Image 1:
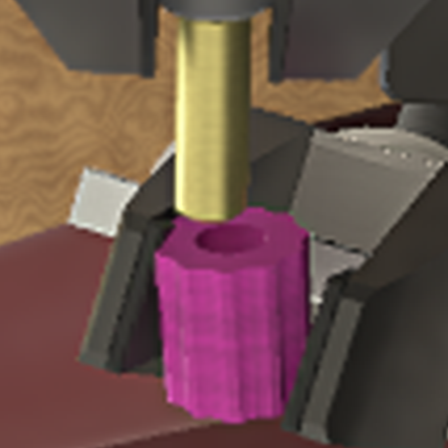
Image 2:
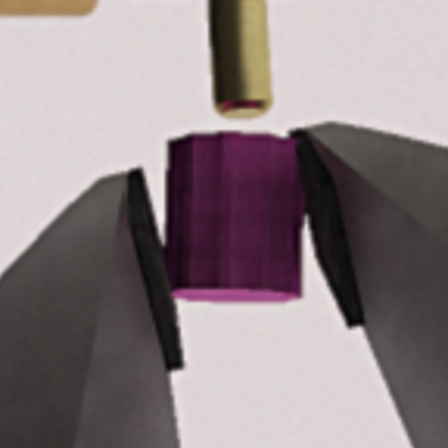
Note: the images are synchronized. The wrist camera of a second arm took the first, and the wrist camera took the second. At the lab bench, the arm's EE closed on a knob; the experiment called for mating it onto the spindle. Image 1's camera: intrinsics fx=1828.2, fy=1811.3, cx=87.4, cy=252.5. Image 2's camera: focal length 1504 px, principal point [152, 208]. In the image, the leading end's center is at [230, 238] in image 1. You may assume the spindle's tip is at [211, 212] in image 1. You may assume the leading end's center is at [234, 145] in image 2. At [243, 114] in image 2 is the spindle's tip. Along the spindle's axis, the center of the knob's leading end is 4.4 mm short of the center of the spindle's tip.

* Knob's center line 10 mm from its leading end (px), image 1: [235, 322]
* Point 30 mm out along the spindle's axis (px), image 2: [259, 367]
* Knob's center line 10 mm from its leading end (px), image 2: [233, 230]
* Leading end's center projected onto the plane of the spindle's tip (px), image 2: [232, 108]
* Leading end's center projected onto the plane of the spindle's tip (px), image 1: [231, 201]
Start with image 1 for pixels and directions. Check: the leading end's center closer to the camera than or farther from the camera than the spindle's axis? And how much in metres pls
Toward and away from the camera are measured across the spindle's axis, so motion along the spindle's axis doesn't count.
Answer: 0.0027 m farther
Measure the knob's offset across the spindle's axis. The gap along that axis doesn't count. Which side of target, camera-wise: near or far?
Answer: Far.
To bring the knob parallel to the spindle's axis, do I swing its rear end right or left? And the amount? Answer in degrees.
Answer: 4° left
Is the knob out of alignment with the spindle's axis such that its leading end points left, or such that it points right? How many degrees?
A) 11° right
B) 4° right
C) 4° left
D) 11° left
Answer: C
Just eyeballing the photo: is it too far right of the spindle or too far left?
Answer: It's too far right.
